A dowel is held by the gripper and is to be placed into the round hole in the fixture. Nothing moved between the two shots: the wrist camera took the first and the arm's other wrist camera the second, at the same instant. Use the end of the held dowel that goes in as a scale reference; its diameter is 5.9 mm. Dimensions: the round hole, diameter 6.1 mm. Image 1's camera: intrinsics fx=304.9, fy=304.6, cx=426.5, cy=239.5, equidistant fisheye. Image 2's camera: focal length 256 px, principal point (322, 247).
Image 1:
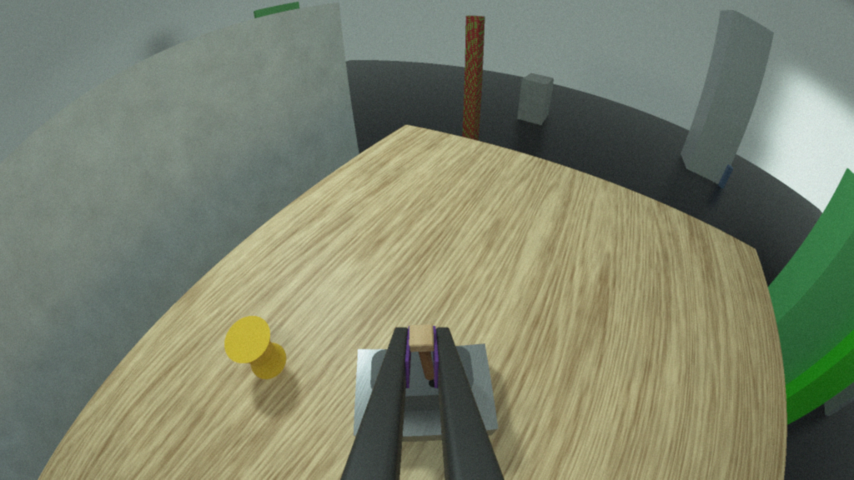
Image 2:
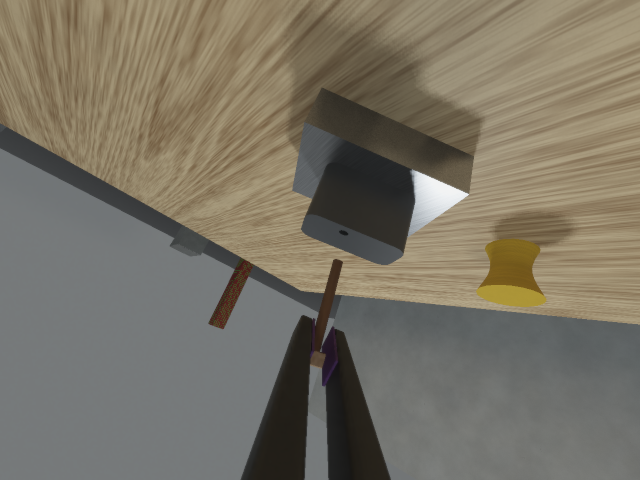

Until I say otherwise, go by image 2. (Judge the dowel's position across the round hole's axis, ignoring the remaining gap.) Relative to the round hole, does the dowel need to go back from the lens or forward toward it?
Back from the lens, 1.5 mm.
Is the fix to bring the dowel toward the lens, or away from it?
Away from the lens, 1.5 mm.
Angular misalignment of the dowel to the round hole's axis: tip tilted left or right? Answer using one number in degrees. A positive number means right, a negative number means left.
-3
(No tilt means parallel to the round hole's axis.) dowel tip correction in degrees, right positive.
3
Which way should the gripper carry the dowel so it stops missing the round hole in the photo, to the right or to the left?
It should carry it to the left.
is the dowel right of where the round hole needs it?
yes
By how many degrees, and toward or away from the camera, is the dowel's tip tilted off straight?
2 degrees, away from the camera.
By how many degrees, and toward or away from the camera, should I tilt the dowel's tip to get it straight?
2 degrees, toward the camera.
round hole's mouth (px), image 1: (433, 383)
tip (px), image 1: (429, 375)
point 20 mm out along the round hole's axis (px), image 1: (433, 372)
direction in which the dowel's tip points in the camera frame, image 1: [0.07, 0.68, 0.73]
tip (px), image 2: (338, 261)
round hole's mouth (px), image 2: (343, 232)
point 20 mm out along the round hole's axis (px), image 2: (333, 261)
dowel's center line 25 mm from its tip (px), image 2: (327, 302)
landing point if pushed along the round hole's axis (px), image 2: (347, 233)
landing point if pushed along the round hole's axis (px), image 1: (430, 385)
